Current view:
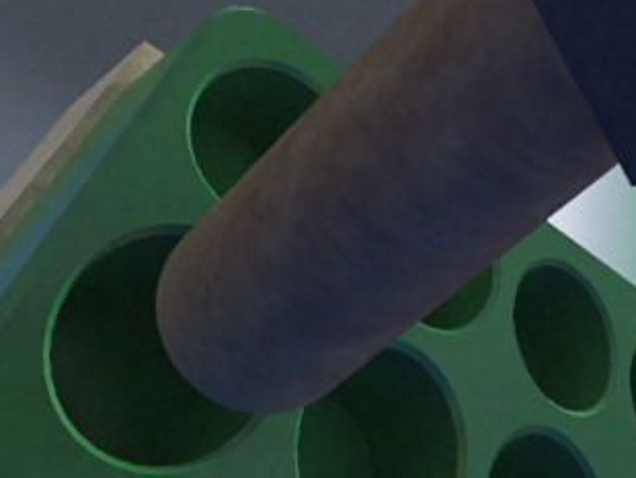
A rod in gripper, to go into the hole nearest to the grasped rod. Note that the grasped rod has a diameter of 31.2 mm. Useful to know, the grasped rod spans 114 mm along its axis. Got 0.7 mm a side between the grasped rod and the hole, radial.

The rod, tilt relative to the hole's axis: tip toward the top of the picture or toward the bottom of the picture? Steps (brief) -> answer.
Tip at [267, 304]
50 mm back along its center line: [477, 115]
If it were straight, that would be at [508, 156]
The difference has a component of 50.7 px toward the top of the picture
At about 7.95 px/mm, that's 50.7 / 7.95 = 6.4 mm
Its back end leans asin(6.4 / 50) = 7° that way, so its tip points toward the bottom of the picture
Answer: Down

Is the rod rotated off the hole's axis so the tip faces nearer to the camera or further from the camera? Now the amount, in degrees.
Further, 1°

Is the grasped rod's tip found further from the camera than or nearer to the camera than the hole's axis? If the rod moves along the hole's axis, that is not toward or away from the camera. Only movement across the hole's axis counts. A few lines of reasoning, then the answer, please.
Tip at [267, 304], hole at [180, 338]
Gap along the axis ≈ 10.5 mm
Pushed straight in, it lands at [226, 330]
Its miss has a component of 44.7 px further from the camera
Scale that way ≈ 6.73 px/mm
Offset = 44.7 / 6.73 = 6.6 mm
Answer: Further

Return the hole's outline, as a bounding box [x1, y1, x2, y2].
[54, 231, 281, 463]

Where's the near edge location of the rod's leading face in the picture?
[174, 364]

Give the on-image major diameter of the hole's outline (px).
236 px

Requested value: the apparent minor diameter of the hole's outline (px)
222 px

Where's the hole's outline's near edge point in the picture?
[67, 407]
